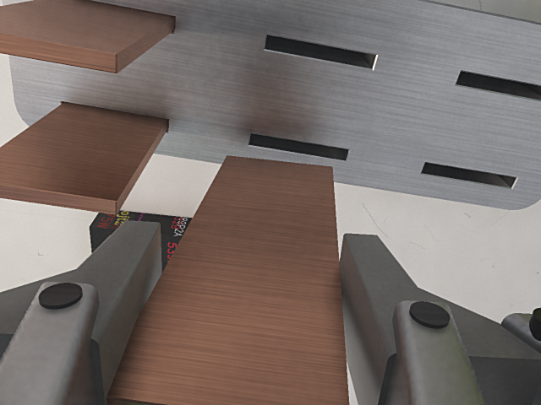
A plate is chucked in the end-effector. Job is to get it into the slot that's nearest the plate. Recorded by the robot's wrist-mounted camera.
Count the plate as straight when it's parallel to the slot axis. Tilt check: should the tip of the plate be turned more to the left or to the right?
left
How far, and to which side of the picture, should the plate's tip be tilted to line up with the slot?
6° to the left
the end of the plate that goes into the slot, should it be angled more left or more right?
left
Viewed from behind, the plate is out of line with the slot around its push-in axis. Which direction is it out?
Counterclockwise
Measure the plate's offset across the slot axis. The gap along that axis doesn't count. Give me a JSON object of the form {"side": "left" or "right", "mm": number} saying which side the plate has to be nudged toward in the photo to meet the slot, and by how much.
{"side": "right", "mm": 7}
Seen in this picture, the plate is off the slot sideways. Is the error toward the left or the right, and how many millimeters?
Toward the left, 7 mm
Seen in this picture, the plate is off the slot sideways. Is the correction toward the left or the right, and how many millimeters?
Toward the right, 7 mm
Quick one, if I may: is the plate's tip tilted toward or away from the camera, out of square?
Away
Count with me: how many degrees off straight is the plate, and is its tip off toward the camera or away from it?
4 degrees, away from the camera.
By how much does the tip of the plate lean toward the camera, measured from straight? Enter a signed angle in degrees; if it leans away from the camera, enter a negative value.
-4°
